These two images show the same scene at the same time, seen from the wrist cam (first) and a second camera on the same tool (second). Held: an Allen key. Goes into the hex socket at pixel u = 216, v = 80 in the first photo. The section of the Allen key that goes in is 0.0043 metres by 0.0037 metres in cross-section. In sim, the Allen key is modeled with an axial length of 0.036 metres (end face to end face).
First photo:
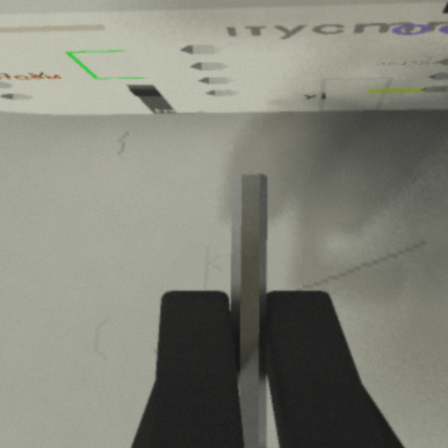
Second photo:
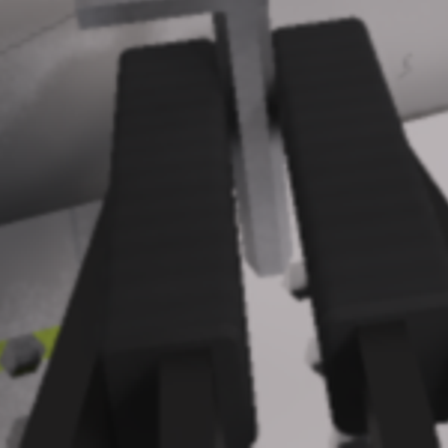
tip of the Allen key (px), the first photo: (249, 174)
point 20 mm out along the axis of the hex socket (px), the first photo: (216, 249)
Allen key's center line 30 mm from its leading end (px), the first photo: (247, 434)
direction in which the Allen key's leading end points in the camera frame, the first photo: [0.01, -0.98, 0.19]
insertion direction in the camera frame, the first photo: [0.00, -0.98, 0.20]
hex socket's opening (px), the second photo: (328, 354)
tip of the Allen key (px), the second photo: (269, 259)
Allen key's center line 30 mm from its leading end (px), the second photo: (240, 16)
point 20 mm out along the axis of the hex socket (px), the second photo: (314, 219)
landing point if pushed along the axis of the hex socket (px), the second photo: (278, 329)
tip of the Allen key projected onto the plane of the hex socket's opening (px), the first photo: (249, 86)
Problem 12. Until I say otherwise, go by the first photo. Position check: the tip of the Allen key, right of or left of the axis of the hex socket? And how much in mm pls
right, 4 mm
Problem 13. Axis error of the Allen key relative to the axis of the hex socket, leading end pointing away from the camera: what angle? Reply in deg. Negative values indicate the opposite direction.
-1
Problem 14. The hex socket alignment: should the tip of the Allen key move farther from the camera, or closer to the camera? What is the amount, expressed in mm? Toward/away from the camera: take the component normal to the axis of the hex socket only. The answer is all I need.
closer, 3 mm
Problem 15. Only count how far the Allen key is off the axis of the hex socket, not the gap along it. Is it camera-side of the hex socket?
No.
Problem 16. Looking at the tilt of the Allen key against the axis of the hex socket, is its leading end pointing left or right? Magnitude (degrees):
right, 1°
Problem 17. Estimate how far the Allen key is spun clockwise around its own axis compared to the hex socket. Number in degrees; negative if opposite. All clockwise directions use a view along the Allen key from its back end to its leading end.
+8
